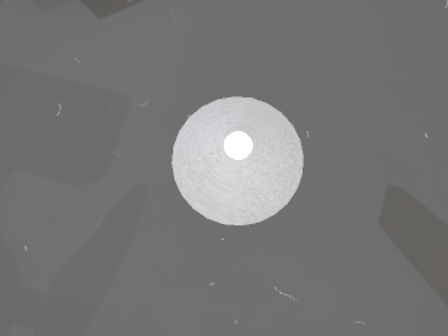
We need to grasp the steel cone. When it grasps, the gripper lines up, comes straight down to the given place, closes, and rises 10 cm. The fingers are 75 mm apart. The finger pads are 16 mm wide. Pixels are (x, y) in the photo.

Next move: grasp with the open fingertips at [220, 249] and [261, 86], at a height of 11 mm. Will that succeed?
No.
